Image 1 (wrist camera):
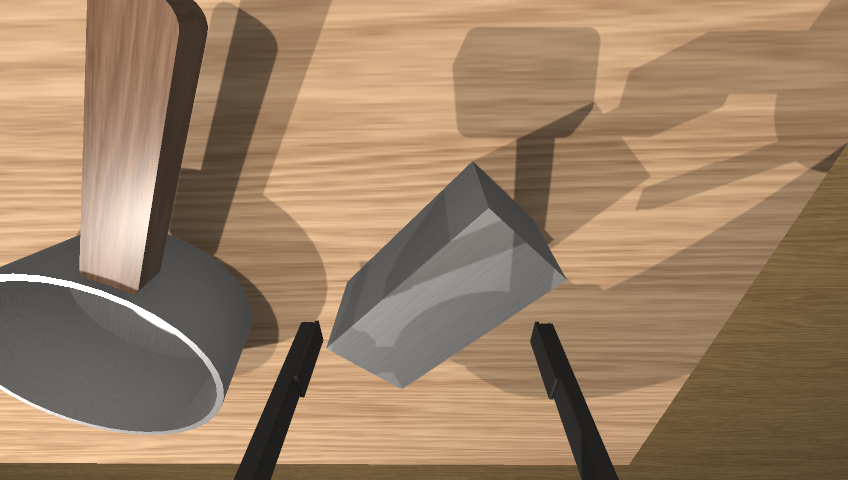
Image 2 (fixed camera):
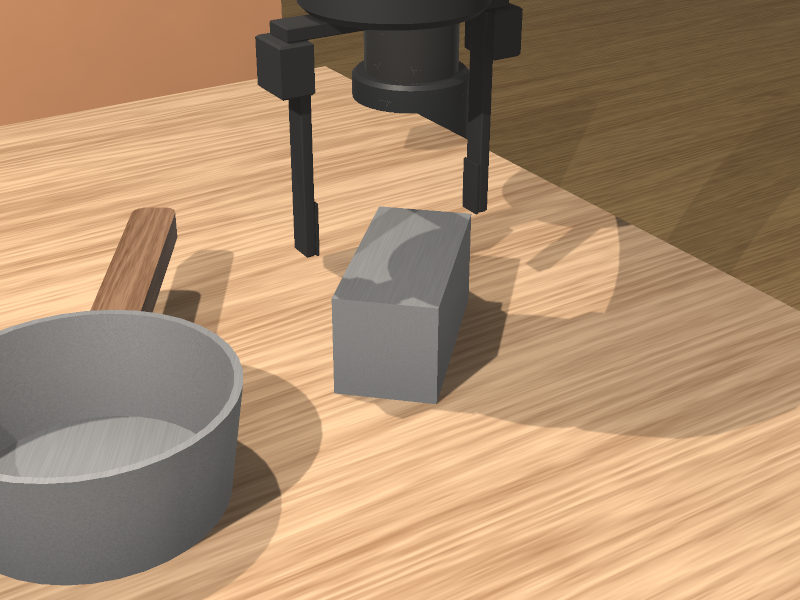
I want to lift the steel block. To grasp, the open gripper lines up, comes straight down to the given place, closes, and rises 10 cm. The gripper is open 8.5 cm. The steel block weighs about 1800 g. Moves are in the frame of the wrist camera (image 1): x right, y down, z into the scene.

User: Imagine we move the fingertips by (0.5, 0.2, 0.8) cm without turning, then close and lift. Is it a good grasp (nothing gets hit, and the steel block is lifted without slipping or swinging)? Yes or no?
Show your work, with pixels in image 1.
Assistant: Open fingertips: (338, 328) and (536, 330)
Their height above the table: 5.4 cm
Way in: clear.
Between the pads: nothing. They close 0.5 cm short of it.
Answer: No

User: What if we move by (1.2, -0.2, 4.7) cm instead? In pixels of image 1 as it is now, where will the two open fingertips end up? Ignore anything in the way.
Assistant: (370, 303) and (526, 304)

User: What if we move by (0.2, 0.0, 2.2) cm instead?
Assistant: (340, 317) and (521, 318)
